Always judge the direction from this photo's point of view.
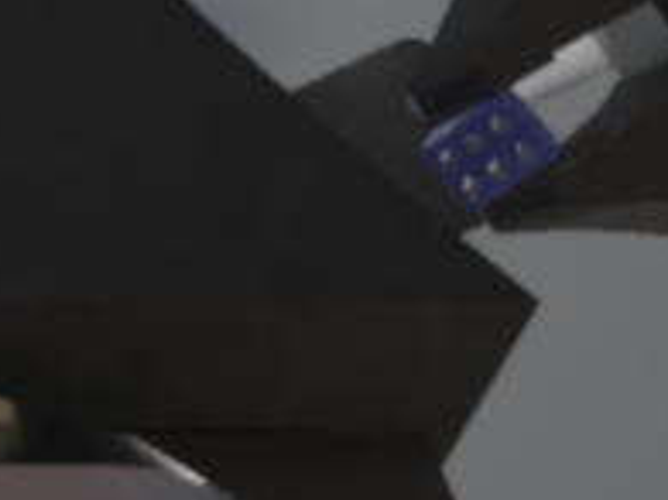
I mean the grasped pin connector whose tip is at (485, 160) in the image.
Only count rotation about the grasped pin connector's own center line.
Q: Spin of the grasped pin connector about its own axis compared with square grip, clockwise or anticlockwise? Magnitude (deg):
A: Anticlockwise, 9.4°
